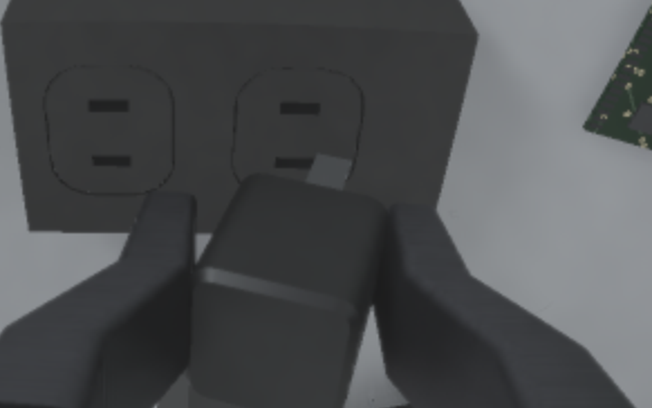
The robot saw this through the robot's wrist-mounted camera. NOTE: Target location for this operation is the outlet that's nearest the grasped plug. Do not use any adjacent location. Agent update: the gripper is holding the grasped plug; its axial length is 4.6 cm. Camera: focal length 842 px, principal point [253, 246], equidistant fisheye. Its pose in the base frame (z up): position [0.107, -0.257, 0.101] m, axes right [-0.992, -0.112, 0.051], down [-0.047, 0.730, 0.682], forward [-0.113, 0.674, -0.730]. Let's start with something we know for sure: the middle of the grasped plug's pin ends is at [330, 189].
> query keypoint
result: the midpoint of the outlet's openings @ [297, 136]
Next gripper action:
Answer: Swing the grasped plug's rear end 17° to the right and 10° away from the viewer, pivoting on its leading end. Move the grasped plug 4.4 mm to the left and 5.5 mm toward the viewer. Then slide it straight in.
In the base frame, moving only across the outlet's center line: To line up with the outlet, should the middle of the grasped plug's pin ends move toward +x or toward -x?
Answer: +x
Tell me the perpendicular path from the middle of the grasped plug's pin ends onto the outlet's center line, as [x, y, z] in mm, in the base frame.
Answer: [5.8, -4.0, 0.0]
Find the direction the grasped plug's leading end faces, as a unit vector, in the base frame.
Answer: [-0.33, 0.07, -0.94]
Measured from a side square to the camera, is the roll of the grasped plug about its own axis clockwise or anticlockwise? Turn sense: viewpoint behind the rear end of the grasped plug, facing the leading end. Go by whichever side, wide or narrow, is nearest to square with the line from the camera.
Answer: Anticlockwise
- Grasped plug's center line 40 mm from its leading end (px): [275, 331]
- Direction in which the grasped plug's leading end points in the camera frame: [0.27, -0.57, 0.77]
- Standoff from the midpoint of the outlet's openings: 10.3 mm
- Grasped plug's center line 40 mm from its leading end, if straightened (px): [361, 358]
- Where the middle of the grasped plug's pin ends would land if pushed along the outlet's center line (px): [323, 155]
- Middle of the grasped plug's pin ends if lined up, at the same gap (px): [302, 169]
